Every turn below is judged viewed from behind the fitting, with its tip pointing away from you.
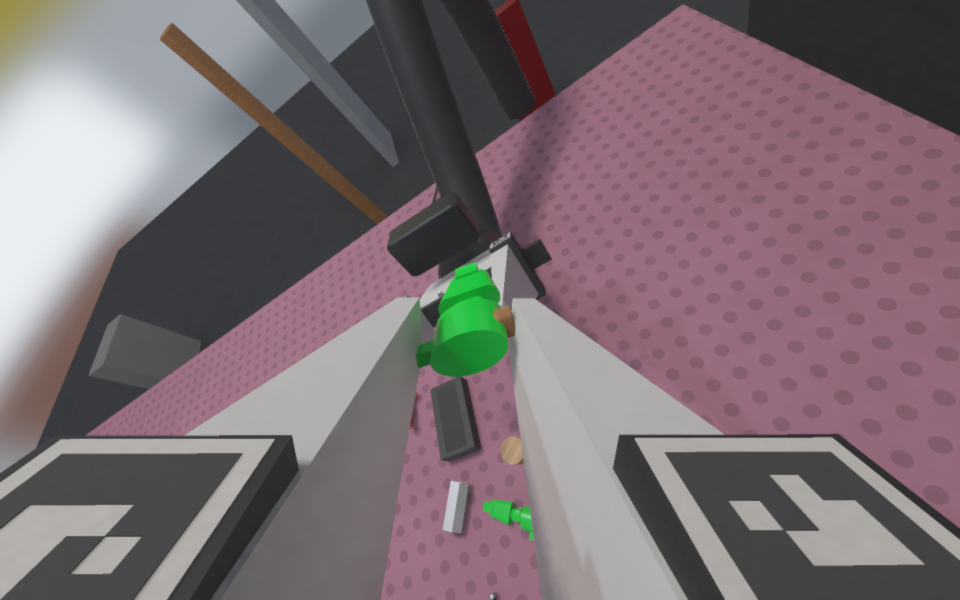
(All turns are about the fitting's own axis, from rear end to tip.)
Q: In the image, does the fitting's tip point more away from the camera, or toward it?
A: Away
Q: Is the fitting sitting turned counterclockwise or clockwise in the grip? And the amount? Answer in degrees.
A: Counterclockwise, 20.7°
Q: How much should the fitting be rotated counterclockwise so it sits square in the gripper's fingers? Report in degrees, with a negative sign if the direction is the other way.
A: -20.7
